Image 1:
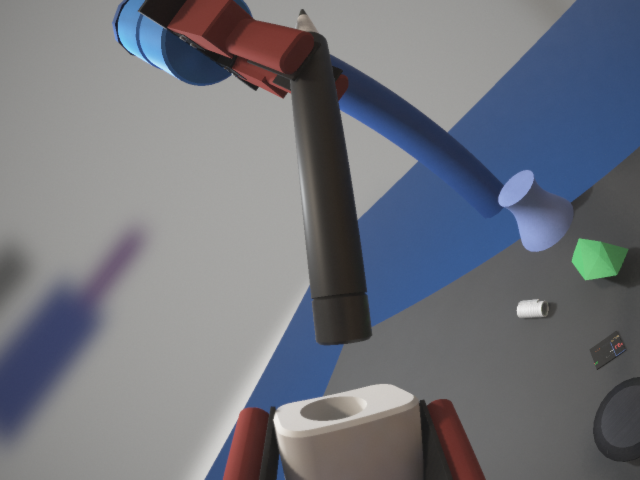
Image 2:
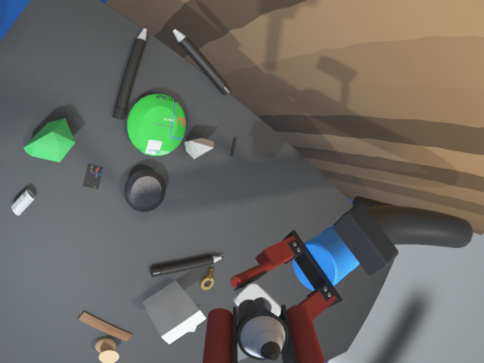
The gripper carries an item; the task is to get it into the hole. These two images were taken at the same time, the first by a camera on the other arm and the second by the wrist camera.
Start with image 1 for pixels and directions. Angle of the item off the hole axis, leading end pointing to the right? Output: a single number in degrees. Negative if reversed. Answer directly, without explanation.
-2
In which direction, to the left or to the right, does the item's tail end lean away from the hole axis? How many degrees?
right, 2°
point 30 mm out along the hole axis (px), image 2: [267, 310]
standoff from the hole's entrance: 17.7 mm
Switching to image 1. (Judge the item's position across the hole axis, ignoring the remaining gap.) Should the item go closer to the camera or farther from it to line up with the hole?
Closer
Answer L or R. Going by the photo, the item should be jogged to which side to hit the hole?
L
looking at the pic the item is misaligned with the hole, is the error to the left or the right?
to the right
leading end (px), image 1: [344, 341]
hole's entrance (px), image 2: [261, 307]
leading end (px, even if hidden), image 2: [248, 309]
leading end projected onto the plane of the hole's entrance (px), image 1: [351, 393]
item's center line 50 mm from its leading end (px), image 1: [326, 192]
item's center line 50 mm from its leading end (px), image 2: [252, 315]
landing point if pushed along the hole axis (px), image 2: [246, 308]
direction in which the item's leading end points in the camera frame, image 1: [0.11, 0.97, -0.24]
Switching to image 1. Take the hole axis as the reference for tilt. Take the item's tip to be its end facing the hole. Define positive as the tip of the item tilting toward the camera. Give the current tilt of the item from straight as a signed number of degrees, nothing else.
4
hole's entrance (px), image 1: [333, 407]
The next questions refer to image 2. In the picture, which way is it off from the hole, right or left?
left
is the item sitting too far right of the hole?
no
